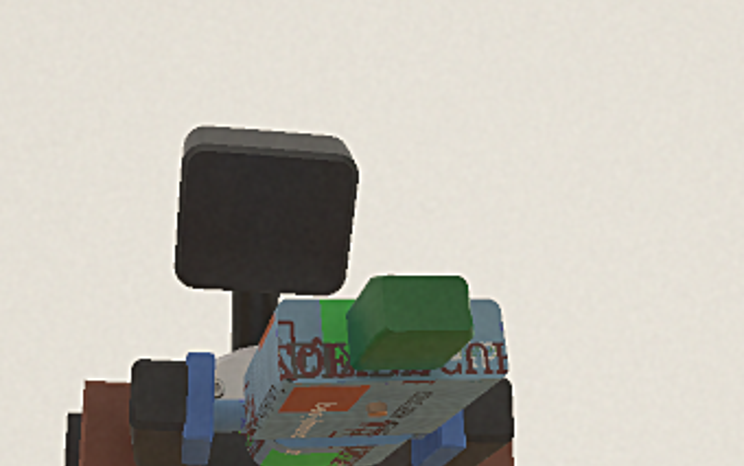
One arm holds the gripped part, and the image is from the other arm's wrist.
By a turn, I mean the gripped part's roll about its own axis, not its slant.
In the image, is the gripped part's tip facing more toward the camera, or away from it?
toward
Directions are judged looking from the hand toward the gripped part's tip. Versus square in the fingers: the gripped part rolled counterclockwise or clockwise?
clockwise
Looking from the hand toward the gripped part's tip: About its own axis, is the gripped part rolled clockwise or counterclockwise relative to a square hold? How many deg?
clockwise, 5°
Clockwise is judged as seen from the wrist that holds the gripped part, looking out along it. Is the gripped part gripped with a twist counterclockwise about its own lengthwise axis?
no
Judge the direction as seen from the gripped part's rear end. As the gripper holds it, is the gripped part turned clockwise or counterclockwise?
clockwise
